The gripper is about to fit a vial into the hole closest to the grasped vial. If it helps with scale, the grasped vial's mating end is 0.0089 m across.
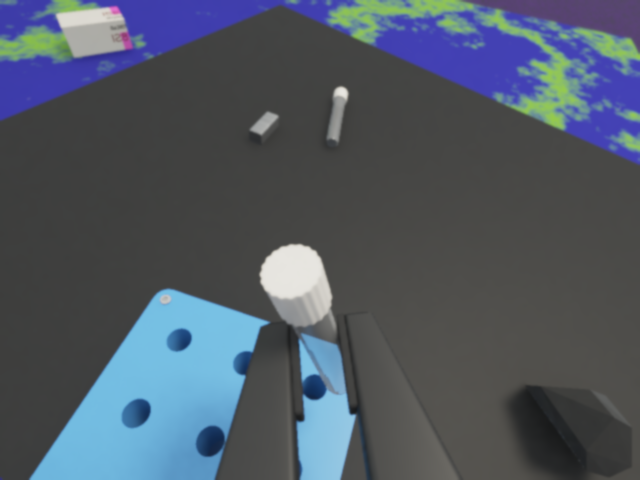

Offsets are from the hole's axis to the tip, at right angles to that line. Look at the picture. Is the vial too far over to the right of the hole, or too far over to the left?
right
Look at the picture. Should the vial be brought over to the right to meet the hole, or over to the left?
left
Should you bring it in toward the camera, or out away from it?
Out away from it
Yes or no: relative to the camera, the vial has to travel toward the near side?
No
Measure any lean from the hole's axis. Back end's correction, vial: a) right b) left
a
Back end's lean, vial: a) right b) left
b
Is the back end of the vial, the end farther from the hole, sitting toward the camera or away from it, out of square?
Toward the camera
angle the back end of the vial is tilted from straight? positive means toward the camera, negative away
+4.9°
